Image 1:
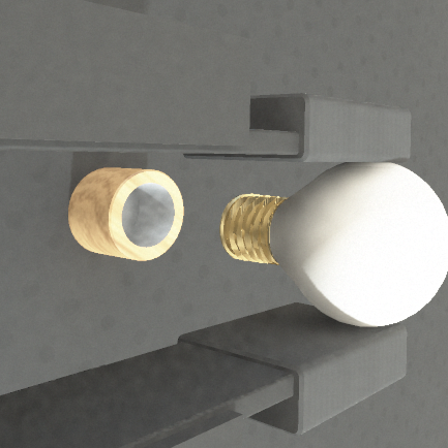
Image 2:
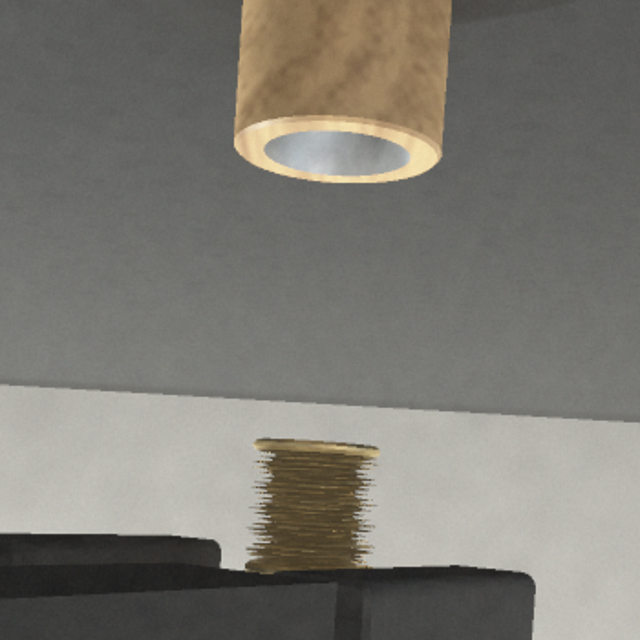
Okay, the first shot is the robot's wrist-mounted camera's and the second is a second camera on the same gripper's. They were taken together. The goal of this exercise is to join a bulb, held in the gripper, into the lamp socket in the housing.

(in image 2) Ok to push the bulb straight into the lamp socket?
Yes. It's lined up and straight, so slide it straight in.
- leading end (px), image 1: [241, 226]
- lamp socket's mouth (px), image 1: [149, 215]
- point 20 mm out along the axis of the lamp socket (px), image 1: [207, 221]
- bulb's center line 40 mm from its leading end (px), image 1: [408, 246]
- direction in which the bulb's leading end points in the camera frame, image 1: [-0.81, -0.01, 0.58]
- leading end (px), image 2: [317, 443]
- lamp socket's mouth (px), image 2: [336, 154]
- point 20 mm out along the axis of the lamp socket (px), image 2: [324, 345]
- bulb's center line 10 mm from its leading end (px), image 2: [310, 537]
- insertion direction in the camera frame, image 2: [0.07, -1.00, -0.02]
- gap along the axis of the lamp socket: 30.3 mm
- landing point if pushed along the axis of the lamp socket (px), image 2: [336, 155]
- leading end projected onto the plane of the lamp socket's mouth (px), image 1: [149, 215]
